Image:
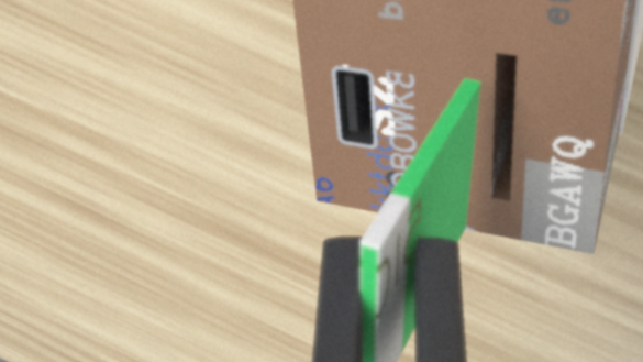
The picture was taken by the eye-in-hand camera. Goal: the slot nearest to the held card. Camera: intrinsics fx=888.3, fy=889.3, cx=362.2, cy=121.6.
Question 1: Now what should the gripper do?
Swing the held card's tail end 4 deg right, pivoting on its leading end. Turn it 4 deg counterclockwise, as seen from its tail end. Move the held card 3 mm right. Then slide it straight in.

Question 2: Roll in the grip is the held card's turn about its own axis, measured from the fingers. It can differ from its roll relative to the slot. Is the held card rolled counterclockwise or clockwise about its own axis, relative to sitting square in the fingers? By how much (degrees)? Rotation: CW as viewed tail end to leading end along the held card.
Clockwise, 1 deg

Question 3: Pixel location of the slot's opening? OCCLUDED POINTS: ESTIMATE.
[503, 131]

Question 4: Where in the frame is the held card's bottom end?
[465, 156]

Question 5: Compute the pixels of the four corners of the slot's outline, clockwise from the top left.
[495, 52], [517, 55], [510, 201], [491, 197]

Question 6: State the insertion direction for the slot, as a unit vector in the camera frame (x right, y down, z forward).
[0.34, -0.56, 0.75]

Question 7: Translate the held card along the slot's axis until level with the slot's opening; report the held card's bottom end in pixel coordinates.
[480, 120]
